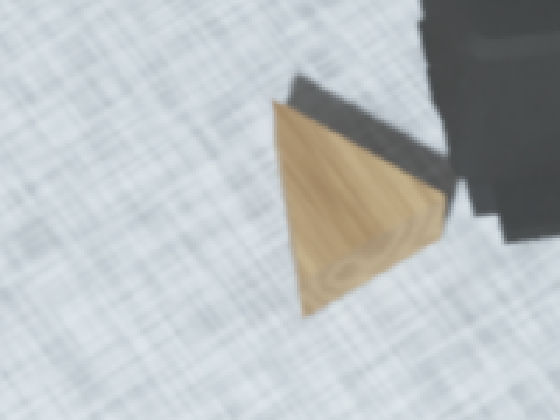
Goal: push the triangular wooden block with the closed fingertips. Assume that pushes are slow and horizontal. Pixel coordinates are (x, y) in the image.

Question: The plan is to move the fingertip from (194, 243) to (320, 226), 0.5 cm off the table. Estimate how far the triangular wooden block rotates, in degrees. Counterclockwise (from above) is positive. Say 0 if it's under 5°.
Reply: 0
